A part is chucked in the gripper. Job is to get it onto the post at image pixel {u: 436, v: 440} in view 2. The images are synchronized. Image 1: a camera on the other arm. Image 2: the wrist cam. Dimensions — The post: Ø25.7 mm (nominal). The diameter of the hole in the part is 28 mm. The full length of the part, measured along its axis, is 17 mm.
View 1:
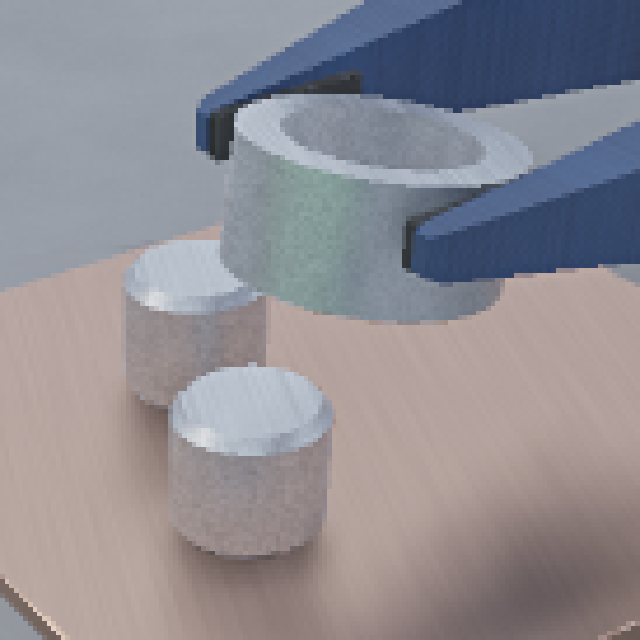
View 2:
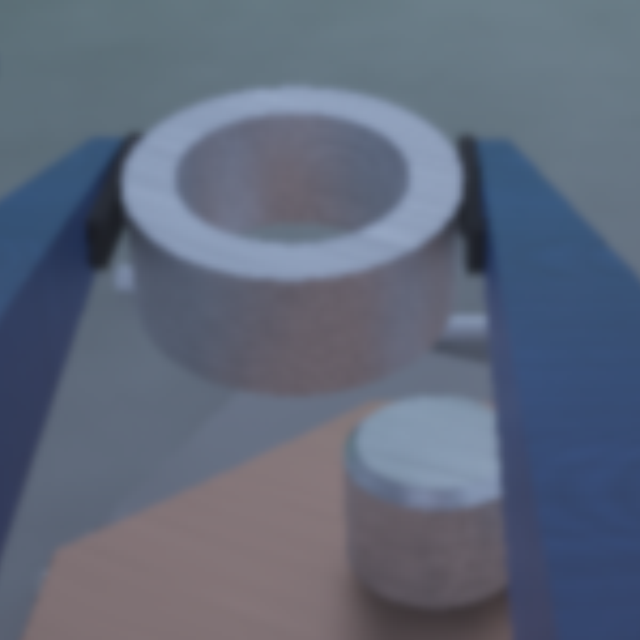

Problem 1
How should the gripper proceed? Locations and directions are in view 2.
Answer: Swing the part's back end 9 degrees away from the viewer, pivoting on its lower end. Shift the part 18.1 mm to the right and 3.8 mm away from the viewer. Then slide it straight on.
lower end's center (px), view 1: [359, 269]
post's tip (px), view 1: [251, 400]
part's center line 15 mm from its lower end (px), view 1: [379, 156]
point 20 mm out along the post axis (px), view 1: [256, 276]
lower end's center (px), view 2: [295, 288]
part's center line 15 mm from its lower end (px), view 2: [292, 190]
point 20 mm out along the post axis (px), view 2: [438, 316]
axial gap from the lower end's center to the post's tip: 26.6 mm
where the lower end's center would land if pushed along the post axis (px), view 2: [302, 458]
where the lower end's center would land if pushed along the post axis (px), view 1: [345, 440]
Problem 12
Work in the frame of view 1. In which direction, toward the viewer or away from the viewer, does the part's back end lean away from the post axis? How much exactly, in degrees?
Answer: away, 7 degrees
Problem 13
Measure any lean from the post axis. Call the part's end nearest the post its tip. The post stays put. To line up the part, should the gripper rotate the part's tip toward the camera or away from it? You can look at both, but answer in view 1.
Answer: Rotate the tip 7° away from the camera.
